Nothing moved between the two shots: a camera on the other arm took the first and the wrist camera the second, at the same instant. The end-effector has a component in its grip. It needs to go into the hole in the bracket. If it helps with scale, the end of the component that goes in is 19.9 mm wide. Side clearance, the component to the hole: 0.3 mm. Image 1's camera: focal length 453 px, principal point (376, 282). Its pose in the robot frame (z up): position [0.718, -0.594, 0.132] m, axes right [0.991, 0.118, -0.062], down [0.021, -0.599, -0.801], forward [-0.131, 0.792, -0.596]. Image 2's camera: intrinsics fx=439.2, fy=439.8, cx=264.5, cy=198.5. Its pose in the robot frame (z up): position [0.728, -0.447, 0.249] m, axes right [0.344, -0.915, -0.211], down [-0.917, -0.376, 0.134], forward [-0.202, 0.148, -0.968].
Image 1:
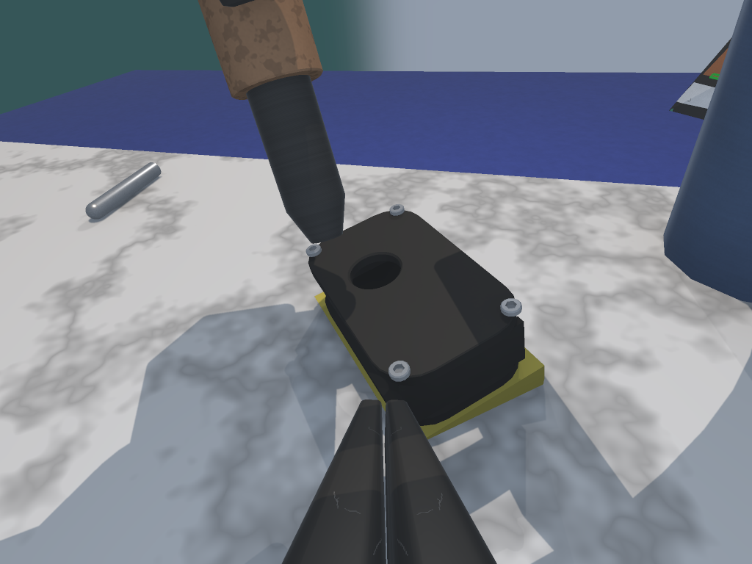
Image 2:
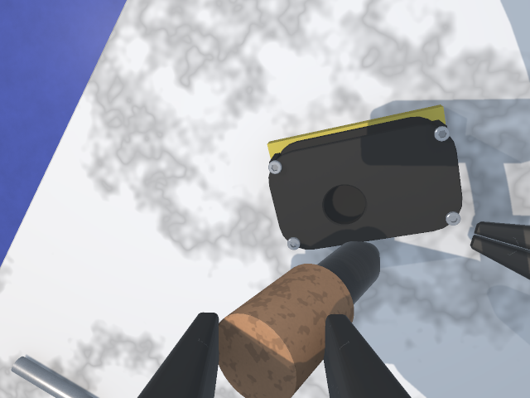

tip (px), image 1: (326, 238)
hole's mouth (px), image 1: (374, 269)
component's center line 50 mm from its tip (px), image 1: (276, 79)
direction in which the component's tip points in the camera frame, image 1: [0.27, 0.92, 0.28]
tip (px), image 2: (367, 254)
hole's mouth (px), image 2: (344, 205)
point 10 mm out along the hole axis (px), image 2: (344, 212)
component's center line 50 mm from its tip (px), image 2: (314, 303)
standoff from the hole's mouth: 27.6 mm
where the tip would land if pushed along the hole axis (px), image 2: (364, 229)
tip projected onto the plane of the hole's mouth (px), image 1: (349, 297)

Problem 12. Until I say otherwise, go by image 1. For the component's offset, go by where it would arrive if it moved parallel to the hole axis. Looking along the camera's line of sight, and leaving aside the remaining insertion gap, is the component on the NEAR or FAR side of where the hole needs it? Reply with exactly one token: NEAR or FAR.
NEAR

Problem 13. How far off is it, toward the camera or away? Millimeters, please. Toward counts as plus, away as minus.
+10.4 mm

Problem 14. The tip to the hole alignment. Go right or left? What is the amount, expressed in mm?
right, 12.4 mm

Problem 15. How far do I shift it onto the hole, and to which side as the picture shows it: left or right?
12.4 mm to the right

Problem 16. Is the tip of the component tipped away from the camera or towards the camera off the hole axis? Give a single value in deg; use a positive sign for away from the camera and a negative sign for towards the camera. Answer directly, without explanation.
-24
